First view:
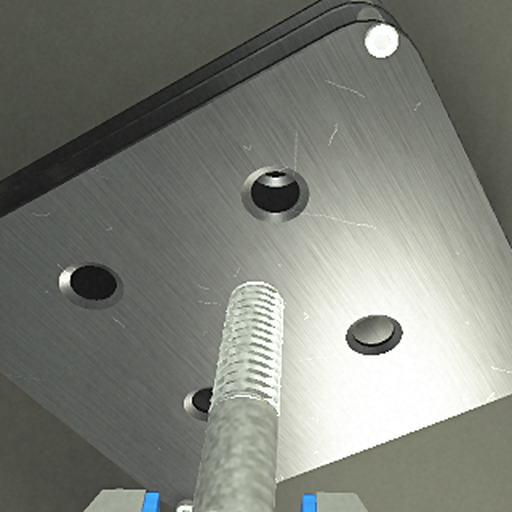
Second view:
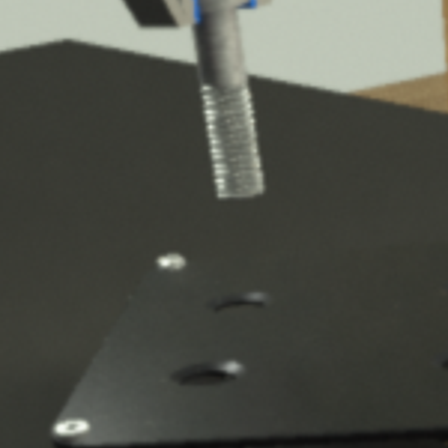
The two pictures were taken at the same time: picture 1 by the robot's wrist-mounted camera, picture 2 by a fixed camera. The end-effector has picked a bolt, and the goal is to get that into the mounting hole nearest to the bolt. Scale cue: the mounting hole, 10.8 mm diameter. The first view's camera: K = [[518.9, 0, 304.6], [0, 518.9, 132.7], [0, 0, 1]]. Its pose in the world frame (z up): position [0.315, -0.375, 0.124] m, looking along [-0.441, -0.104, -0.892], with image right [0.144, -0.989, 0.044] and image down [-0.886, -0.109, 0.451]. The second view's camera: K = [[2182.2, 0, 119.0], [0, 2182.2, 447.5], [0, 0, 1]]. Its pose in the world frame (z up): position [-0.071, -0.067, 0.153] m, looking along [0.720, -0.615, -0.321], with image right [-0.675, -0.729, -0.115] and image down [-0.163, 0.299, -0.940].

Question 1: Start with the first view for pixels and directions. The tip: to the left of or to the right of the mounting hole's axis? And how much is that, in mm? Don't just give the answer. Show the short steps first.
Tip at x=256, y=300, mounting hole at x=275, y=195
Gap along the axis ≈ 24.8 mm
Pushed straight in, it lands at x=261, y=218
Its miss has a component of 13.5 px left
Scale that way ≈ 4.57 px/mm
Offset = 13.5 / 4.57 = 3.0 mm
Final answer: Left, 3.0 mm

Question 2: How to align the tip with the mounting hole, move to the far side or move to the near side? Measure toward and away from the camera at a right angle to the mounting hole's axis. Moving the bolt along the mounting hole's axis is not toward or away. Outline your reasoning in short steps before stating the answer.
The first view: tip at x=256, y=300, mounting hole at x=275, y=195
The second view: tip at x=240, y=193, mounting hole at x=238, y=302
Let g be the gap along the axis, d the offset away from the first view's camera, and s the offset to the right in the first view
s ≈ -3.0 mm
In the first view it looks 18.8 mm out along the axis: 0.55 g + 0.83 d + 0.02 s = 18.8
In the second view it looks 22.3 mm out along the axis: 0.96 g - 0.17 d + 0.2 s = 22.3
Solving: g = 25.0 mm, d = 6.2 mm
Final answer: Near side

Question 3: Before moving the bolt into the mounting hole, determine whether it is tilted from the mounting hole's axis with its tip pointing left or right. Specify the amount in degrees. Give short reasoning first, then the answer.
Tip at x=256, y=300
30 mm back along its center line: x=238, y=469
If it were straight, that would be at x=247, y=474
The difference has a component of 9.3 px left
At about 7.9 px/mm, that's 9.3 / 7.9 = 1.2 mm
Its back end leans asin(1.2 / 30) = 2° that way, so its tip points right
Final answer: Right, 2 degrees

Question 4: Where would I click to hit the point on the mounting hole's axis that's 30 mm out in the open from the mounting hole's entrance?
x=274, y=296

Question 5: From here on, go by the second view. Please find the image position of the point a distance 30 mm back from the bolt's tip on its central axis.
x=219, y=50

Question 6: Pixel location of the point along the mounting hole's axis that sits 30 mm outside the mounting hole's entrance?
x=224, y=164

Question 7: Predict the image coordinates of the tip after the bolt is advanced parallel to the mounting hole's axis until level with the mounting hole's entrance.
x=252, y=308

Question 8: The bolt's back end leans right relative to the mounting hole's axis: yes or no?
No

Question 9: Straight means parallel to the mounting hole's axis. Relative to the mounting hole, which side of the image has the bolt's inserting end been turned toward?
Right

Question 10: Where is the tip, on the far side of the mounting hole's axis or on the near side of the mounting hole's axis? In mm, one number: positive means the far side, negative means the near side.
-6.3

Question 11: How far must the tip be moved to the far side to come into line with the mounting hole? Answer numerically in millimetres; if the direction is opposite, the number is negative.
+6.3
